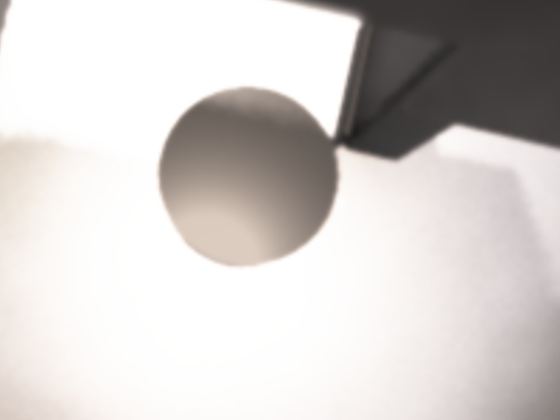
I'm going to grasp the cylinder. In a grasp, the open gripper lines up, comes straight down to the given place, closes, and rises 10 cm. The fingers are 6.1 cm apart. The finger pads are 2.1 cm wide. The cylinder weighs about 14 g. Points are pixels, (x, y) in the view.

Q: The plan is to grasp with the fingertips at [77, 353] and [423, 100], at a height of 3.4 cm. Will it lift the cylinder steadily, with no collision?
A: No
